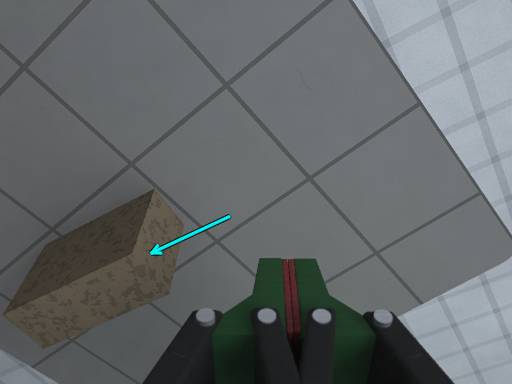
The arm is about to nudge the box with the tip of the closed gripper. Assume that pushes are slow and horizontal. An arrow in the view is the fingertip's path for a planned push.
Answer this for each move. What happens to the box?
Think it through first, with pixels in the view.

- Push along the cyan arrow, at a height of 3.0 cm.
Center of mass: (100, 266)
Path: (228, 216) to (151, 252)
The line of the push goes through the center of mass.
That leaves almost no lever to turn it.
Answer: It slides along with almost no turn.
